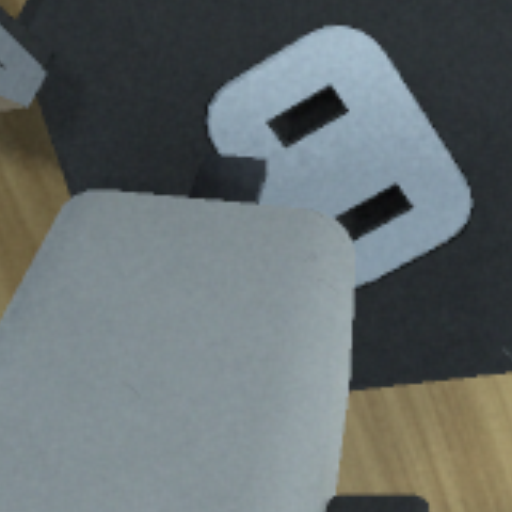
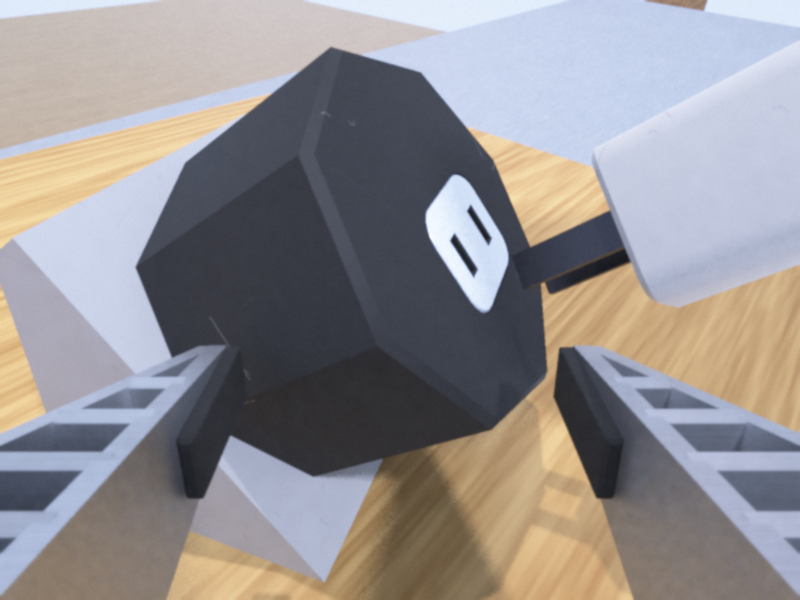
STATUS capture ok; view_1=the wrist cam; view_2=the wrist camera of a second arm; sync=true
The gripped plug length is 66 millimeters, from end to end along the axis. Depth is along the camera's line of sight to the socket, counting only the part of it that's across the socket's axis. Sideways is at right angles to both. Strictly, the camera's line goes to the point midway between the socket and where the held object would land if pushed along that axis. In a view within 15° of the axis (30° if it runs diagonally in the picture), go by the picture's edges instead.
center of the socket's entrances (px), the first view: x=341, y=165
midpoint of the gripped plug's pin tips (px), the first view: x=237, y=217
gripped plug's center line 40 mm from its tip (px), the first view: x=170, y=435
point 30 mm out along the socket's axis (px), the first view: x=307, y=296
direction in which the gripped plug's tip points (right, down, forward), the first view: [-0.04, -0.59, 0.81]
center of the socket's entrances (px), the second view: x=472, y=239
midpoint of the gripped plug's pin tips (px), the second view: x=531, y=276
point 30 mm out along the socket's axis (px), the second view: x=628, y=165
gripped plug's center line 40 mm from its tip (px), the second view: x=771, y=172
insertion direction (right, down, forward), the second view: [-0.77, 0.34, 0.54]
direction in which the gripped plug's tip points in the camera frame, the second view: [-0.77, 0.37, 0.52]
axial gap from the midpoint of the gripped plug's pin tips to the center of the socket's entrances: 7 mm
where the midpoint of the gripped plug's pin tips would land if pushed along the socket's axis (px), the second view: x=497, y=290
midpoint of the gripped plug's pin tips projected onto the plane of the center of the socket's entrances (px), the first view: x=248, y=189

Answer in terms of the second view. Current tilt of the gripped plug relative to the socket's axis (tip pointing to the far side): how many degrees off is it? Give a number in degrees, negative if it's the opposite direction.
-1.5

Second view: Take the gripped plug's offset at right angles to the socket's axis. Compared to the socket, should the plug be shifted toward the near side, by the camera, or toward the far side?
Toward the near side, 1 mm.

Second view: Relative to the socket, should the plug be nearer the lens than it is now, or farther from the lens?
Nearer

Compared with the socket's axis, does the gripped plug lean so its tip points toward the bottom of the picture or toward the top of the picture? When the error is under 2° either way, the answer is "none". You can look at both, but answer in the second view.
none

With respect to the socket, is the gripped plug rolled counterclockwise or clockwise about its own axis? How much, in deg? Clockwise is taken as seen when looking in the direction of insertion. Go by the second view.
clockwise, 36.6°

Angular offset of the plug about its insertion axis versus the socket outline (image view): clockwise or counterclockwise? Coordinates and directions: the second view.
clockwise

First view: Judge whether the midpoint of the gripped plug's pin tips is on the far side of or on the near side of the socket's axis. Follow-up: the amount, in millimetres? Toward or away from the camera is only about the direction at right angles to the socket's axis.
far side, 6 mm

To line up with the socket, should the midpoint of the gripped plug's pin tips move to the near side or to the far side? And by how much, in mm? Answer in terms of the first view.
near side, 6 mm
